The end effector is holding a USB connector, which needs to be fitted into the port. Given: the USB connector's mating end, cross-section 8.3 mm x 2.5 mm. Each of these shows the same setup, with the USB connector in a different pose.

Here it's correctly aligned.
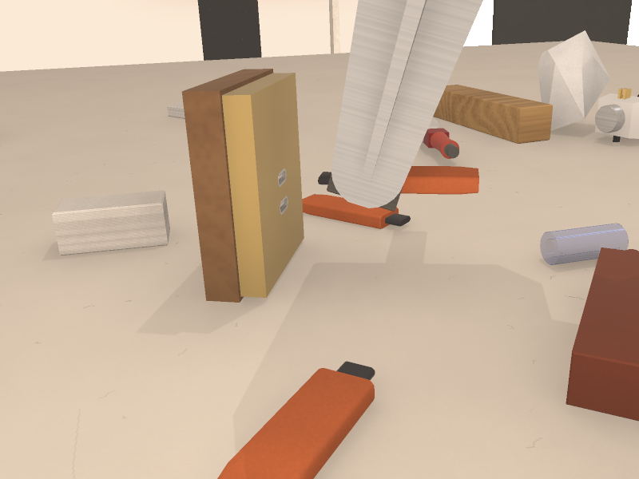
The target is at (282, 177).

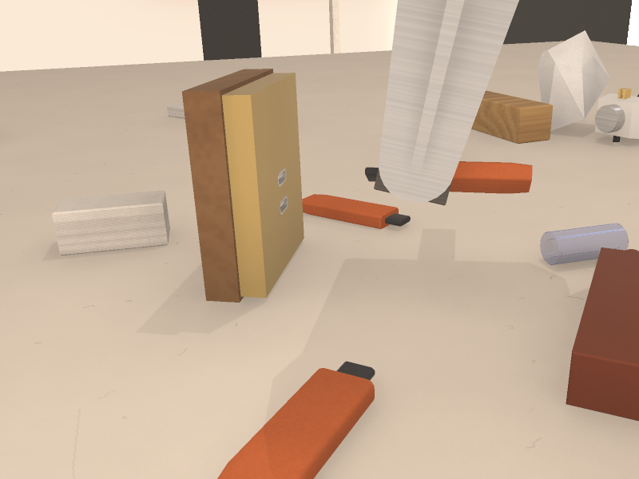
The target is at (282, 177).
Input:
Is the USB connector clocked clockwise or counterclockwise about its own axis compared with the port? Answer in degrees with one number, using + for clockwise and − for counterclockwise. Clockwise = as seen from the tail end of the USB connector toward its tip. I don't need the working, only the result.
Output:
35
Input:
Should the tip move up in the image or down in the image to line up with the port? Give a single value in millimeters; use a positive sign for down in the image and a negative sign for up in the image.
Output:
1
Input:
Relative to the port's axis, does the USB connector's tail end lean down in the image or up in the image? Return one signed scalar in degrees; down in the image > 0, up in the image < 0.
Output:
1
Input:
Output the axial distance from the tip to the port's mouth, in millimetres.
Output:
28 mm

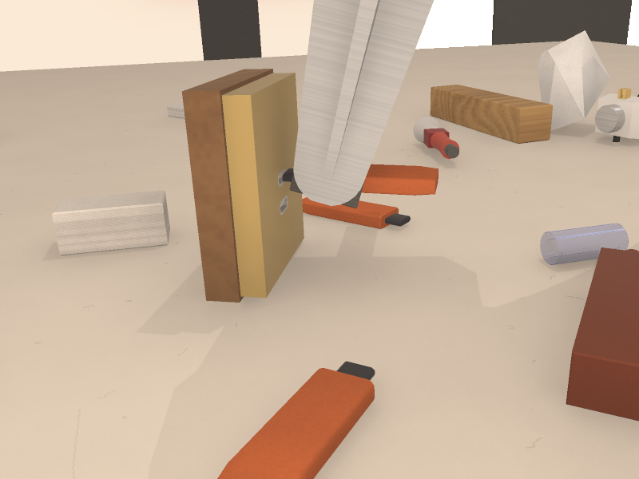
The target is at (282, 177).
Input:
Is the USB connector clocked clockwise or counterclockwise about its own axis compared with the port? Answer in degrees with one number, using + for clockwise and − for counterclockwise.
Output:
-3
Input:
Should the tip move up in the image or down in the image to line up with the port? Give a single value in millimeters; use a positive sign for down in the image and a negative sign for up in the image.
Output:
1
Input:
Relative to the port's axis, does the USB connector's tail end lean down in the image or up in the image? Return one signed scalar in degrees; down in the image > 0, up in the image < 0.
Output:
2
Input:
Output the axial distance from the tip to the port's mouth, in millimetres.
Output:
0 mm

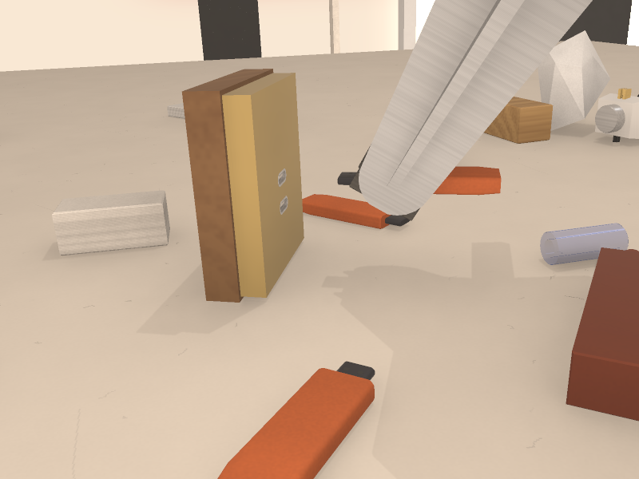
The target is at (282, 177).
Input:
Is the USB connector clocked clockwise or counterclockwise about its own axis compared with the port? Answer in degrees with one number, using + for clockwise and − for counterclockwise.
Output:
0
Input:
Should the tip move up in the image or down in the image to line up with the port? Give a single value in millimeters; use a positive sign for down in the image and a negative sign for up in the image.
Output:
0
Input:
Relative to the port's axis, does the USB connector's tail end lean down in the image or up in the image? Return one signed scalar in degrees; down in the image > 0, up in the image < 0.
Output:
0
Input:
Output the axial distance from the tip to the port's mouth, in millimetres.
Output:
19 mm

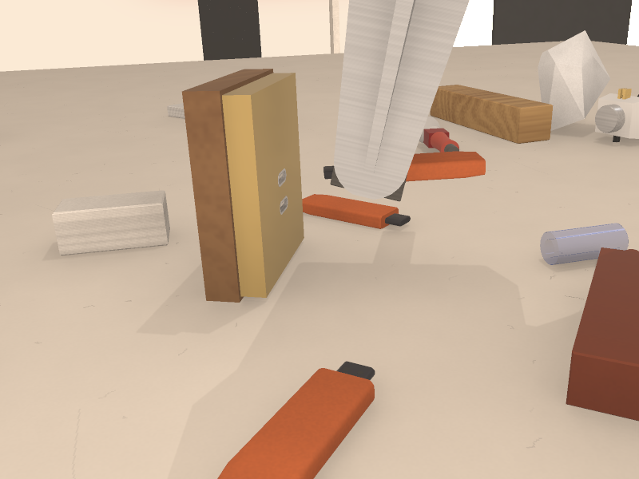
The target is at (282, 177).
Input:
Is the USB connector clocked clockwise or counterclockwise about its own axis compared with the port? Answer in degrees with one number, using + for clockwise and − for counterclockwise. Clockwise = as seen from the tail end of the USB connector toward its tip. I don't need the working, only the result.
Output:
0
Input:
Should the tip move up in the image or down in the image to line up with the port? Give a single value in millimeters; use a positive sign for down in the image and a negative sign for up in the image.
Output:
2
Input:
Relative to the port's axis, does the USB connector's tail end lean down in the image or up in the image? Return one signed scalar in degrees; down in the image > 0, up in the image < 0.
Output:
-4
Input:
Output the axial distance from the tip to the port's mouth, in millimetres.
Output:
15 mm

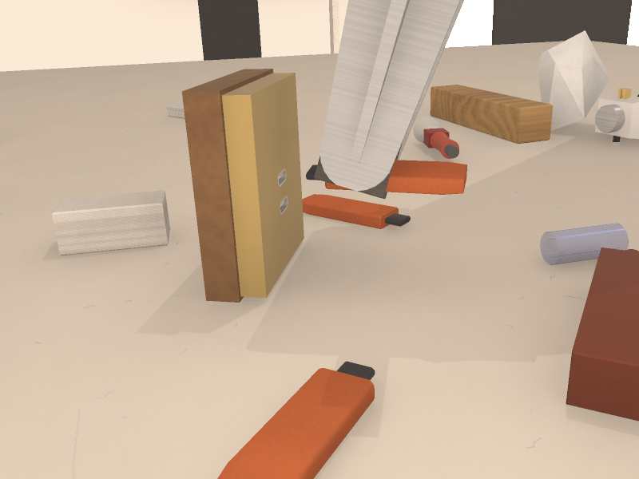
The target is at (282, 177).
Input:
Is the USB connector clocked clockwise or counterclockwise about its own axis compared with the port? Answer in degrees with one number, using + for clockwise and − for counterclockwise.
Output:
-8
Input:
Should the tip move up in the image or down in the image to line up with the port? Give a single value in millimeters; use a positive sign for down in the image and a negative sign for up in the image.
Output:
2
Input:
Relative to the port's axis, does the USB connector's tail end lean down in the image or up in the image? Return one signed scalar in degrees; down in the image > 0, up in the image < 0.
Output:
2
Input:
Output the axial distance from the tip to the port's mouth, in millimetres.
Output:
9 mm

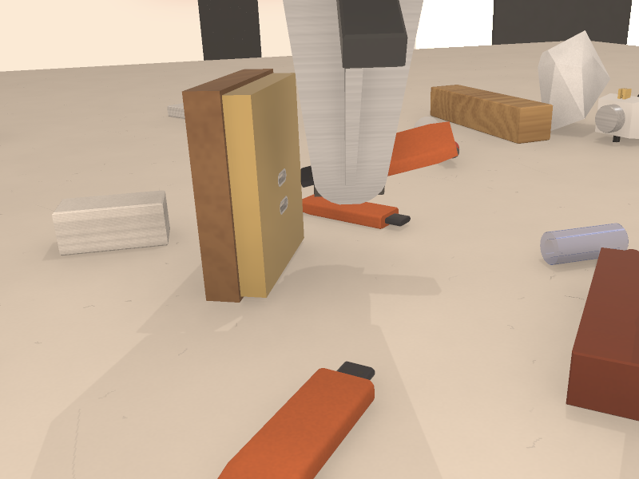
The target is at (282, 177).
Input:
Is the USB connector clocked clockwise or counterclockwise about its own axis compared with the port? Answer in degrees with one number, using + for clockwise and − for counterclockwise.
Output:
-28
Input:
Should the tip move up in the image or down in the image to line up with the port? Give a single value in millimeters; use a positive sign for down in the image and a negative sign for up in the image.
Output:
0
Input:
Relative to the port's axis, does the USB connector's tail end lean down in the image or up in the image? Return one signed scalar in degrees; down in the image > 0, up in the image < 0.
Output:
-15
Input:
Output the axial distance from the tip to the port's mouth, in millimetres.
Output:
7 mm

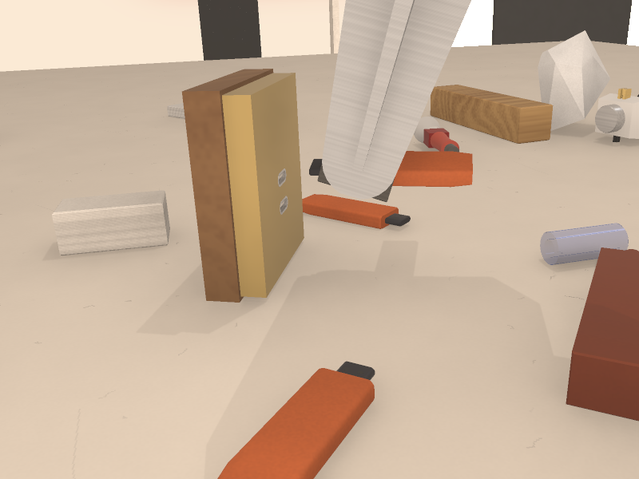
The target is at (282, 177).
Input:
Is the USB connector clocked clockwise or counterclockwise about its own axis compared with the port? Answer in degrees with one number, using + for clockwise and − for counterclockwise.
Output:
-13
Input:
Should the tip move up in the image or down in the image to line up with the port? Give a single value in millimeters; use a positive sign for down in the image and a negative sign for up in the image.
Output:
3
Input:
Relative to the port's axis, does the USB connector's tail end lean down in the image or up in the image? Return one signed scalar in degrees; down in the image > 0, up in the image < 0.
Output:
0
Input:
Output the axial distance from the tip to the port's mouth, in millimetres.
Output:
11 mm
